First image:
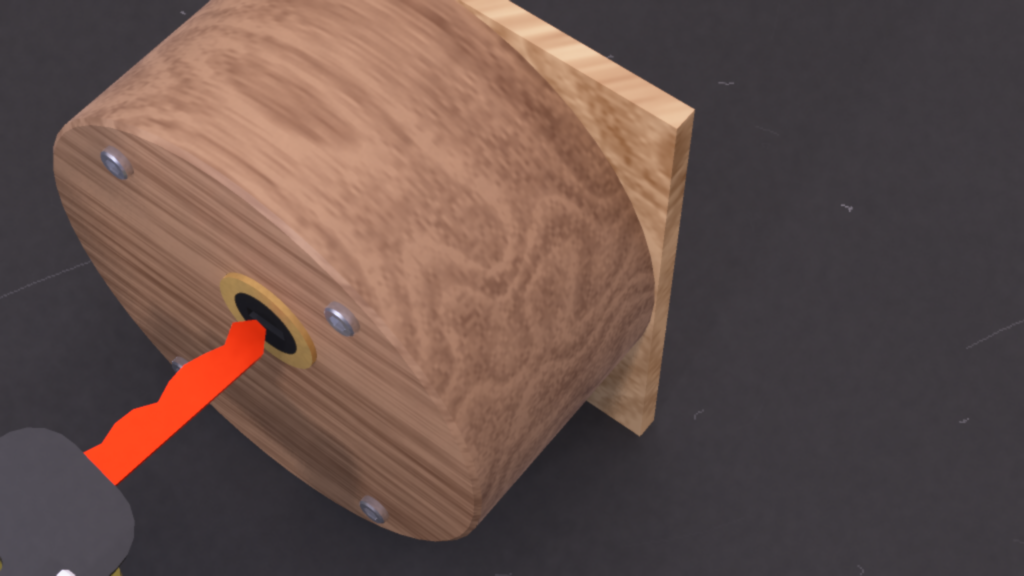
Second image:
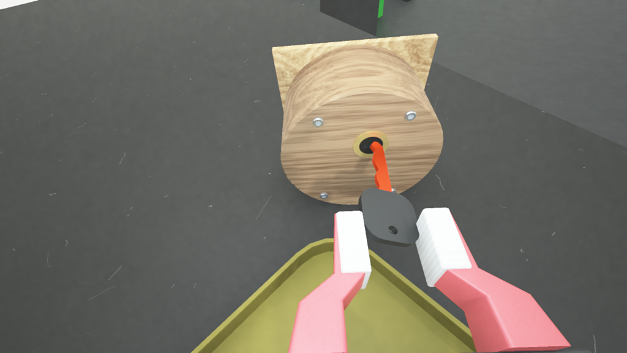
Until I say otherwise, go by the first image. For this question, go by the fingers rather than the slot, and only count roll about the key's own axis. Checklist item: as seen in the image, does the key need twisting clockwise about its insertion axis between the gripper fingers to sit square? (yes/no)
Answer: No
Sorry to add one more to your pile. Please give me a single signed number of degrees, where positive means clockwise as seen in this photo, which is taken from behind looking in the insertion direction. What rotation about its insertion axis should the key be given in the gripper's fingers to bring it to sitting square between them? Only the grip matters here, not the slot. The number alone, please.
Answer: -19
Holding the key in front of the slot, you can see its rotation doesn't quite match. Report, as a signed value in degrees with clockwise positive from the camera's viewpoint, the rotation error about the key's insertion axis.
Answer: +21 degrees
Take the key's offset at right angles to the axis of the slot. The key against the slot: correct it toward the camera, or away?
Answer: away
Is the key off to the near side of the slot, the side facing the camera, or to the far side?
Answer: near
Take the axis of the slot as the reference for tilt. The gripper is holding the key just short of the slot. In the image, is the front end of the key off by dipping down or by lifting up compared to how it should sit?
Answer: down
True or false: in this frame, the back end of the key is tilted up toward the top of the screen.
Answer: True
